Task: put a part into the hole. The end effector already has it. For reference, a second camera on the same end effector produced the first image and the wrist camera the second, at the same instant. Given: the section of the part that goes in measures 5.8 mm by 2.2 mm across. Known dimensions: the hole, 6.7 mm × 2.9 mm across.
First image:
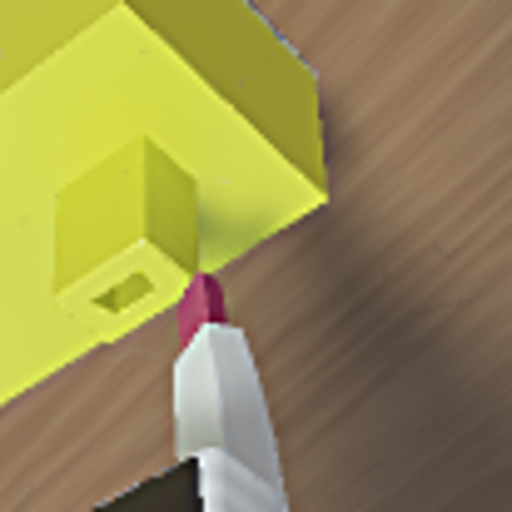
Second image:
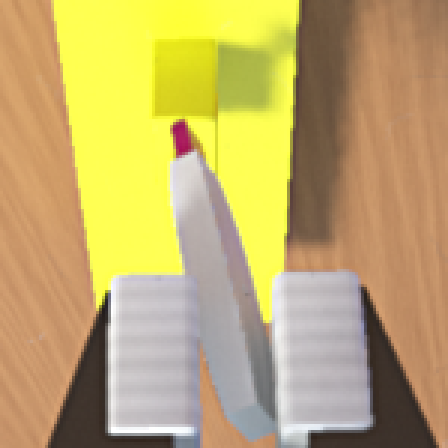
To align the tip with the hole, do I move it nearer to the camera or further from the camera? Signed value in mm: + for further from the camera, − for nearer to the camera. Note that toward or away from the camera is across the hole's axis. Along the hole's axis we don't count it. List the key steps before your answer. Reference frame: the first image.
The first image: tip at x=197, y=282, hole at x=125, y=295
The second image: tip at x=185, y=128, hole at x=185, y=154
Let g be the gap along the axis, d the offset away from the first image's camera, and s the offset to the right in the first image
s ≈ 6.9 mm
In the first image it looks -1.3 mm out along the axis: 0.71 g + 0.7 d - 0.02 s = -1.3
In the second image it looks 0.0 mm across the axis (right is positive): 0.77 d + 0.64 s = 0.0
Solving: g = 4.0 mm, d = -5.7 mm
So: 5.7

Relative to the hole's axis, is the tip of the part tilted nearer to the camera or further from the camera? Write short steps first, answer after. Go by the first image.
If it were straight, the part would be seen about 45° from end-on
It's seen about 52° from end-on
Its tail end leans 52 - 45 = 7° further from the camera, so its tip points nearer to the camera
So: Nearer

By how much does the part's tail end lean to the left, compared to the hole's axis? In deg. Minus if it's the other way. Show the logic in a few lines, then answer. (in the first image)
Tip at x=197, y=282
10 mm back along its center line: x=211, y=368
If it were straight, that would be at x=200, y=360
The difference has a component of 11.5 px to the right
At about 10.97 px/mm, that's 11.5 / 10.97 = 1.0 mm
Its tail end leans asin(1.0 / 10) = 6° that way, so its tip points to the left
So: -6

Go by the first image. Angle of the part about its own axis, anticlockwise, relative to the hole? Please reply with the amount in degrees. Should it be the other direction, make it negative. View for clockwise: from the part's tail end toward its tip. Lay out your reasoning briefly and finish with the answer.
Across its tip, its midline runs from x=190, y=280 to x=204, y=283
Matched to the hole, that would run from x=192, y=278 to x=202, y=285
So it's rolled about 25° anticlockwise
So: 25

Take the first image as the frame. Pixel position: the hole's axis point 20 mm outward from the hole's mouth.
x=125, y=452

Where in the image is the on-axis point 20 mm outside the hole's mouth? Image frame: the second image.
x=186, y=274

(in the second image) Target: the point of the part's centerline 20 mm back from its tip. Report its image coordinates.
x=214, y=252

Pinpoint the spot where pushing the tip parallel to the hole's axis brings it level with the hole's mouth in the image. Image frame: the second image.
x=185, y=104

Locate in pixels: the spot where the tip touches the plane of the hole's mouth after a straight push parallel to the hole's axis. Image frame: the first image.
x=196, y=251
